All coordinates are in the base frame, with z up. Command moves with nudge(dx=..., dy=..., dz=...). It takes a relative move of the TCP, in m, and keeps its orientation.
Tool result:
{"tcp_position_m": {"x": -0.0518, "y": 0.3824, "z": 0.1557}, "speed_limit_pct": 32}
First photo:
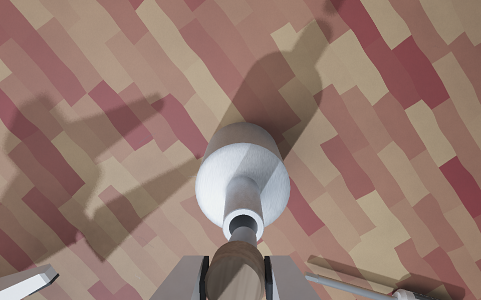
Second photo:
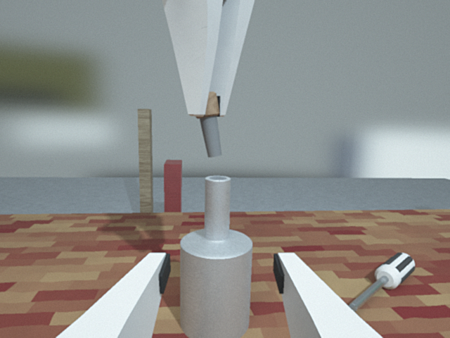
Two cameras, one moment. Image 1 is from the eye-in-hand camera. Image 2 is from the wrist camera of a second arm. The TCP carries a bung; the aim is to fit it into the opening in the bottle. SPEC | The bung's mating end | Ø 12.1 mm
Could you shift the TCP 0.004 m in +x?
nudge(dx=0.0040, dy=0.0000, dz=0.0000)
